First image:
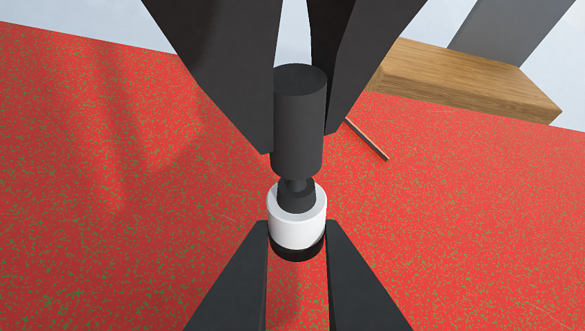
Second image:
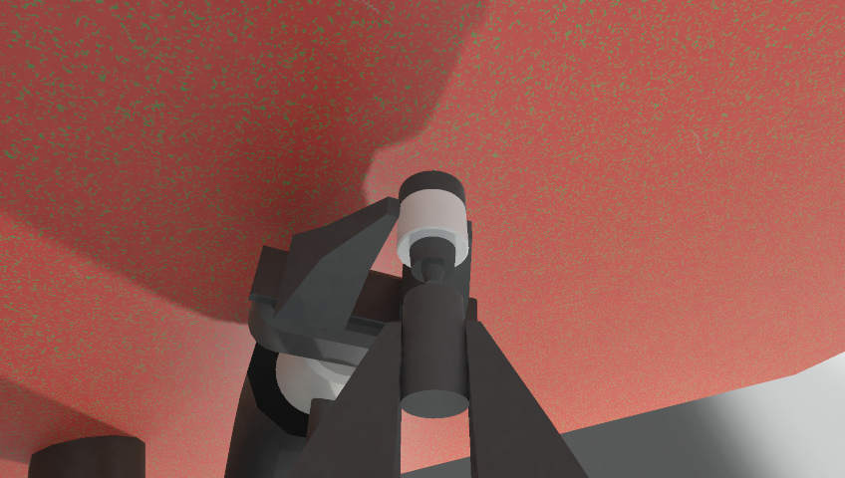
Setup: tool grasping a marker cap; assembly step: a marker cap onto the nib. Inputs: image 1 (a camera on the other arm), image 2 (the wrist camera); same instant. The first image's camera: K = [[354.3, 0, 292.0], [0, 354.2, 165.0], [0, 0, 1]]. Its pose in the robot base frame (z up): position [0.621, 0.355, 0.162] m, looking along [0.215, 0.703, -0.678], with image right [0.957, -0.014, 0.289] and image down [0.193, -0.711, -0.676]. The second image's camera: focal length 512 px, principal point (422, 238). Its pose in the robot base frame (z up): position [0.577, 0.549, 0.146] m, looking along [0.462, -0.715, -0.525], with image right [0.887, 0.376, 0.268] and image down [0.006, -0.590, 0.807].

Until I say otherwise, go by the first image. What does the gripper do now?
It's lined up and straight, so guide it straight on.
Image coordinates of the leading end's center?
(296, 162)
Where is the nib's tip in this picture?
(296, 174)
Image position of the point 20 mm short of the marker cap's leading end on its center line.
(295, 111)
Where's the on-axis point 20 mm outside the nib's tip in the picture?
(295, 127)
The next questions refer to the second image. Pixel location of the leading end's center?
(433, 300)
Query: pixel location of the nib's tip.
(433, 284)
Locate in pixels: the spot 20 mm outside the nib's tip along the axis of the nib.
(433, 345)
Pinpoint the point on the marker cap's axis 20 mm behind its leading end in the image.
(434, 364)
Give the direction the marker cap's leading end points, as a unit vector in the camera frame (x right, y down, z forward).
[0.00, -0.75, 0.66]
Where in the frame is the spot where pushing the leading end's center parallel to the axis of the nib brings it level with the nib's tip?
(433, 284)
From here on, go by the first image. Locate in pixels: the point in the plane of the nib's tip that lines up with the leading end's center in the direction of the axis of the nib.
(296, 174)
